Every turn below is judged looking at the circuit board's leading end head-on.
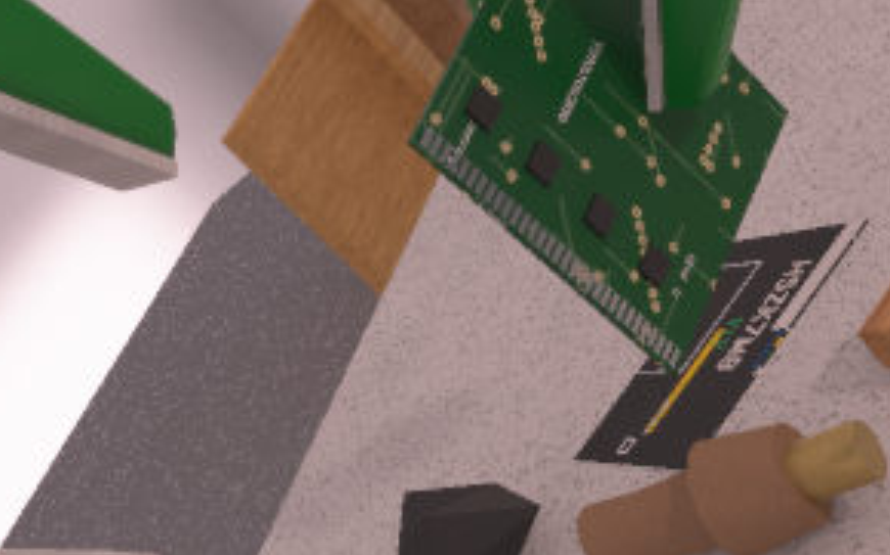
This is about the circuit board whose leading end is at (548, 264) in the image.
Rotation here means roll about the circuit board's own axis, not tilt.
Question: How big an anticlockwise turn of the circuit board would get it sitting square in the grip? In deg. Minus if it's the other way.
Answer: -28

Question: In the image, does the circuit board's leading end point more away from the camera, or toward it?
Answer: Toward
